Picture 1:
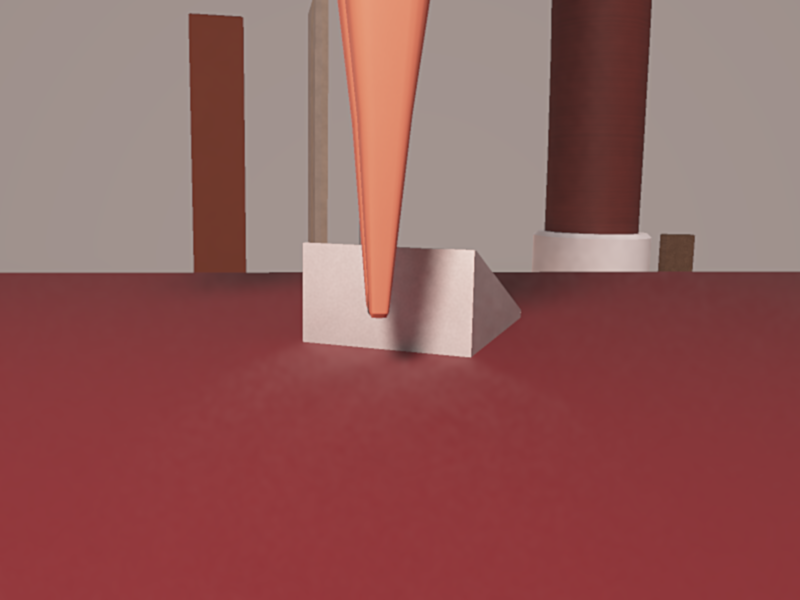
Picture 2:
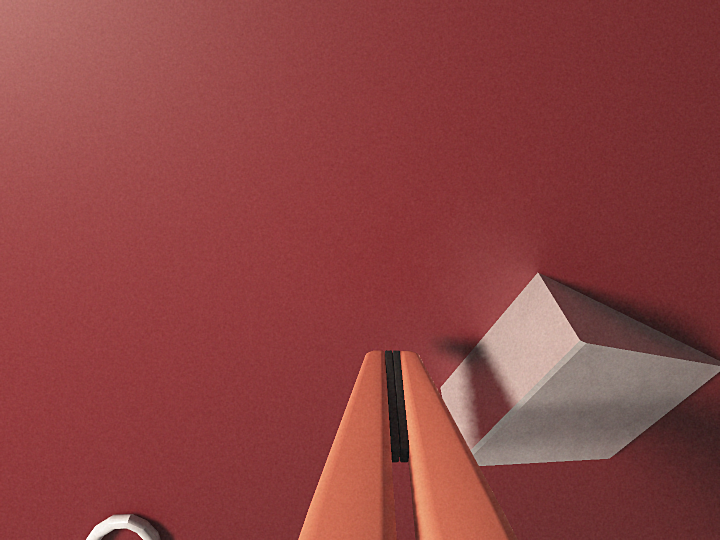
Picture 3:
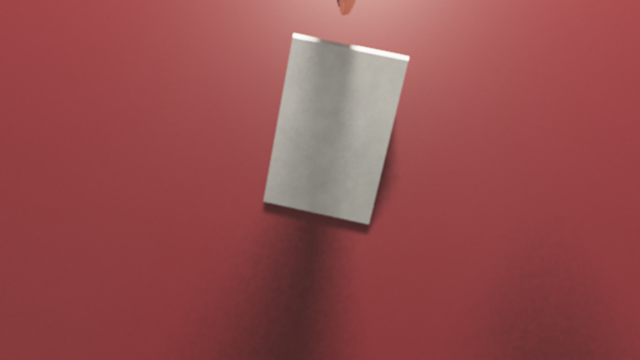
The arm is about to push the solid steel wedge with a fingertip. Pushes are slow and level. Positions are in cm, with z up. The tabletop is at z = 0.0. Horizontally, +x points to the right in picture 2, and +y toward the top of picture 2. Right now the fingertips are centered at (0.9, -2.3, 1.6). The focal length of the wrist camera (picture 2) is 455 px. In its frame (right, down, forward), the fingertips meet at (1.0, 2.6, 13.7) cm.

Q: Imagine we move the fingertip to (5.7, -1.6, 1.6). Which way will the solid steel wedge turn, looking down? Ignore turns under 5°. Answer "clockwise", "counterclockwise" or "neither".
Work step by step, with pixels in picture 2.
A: The push goes from (392, 355) to (558, 336).
In picture 2, it goes mostly right.
The center of mass is at (564, 387). Projected to the push's height, it's at (570, 399).
The push's line passes above the center of mass.
Pushing right, above the center of mass, turns it clockwise.
Answer: clockwise
